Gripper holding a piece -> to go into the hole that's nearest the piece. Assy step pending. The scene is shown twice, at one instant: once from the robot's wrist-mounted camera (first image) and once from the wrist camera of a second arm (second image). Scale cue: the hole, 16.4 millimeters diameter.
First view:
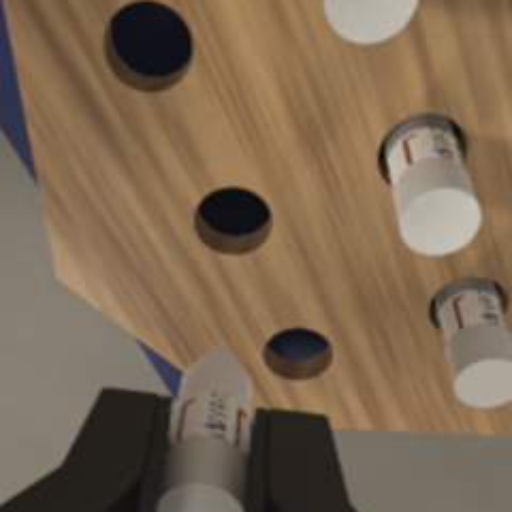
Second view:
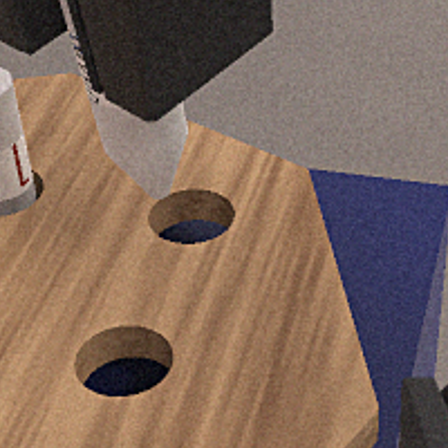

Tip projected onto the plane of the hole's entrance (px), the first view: (229, 270)
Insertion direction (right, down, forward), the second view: [0.04, 0.73, 0.68]
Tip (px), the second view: (159, 192)
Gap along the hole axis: 27.5 mm
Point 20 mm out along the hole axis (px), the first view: (226, 278)
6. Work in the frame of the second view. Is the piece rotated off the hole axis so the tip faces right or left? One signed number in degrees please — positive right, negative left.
+6
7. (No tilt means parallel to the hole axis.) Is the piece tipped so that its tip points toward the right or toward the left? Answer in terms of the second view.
Its tip points toward the right.
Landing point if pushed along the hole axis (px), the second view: (174, 320)
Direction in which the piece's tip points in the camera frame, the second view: [0.13, 0.65, 0.75]
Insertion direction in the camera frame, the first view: [0.12, -0.66, 0.74]
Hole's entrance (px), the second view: (123, 360)
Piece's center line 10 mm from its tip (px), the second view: (147, 143)
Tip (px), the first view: (220, 352)
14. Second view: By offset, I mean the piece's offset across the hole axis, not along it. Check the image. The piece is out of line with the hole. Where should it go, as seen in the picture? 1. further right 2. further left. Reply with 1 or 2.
2
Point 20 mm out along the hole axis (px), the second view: (108, 268)
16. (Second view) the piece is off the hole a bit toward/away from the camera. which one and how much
away, 7.6 mm
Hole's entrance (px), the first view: (233, 222)
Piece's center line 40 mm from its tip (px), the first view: (202, 497)
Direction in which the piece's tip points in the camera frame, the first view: [0.12, -0.55, 0.83]
